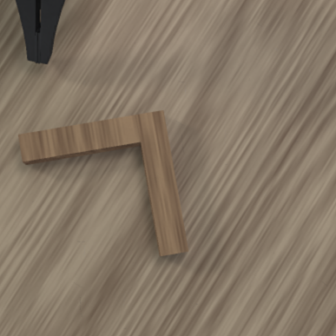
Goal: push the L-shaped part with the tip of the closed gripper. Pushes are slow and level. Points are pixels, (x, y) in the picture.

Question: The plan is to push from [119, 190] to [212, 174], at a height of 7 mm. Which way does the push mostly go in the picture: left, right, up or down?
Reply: right

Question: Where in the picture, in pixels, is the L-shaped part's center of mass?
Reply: [124, 163]

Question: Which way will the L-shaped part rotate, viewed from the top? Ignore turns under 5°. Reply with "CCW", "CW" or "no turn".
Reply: CCW
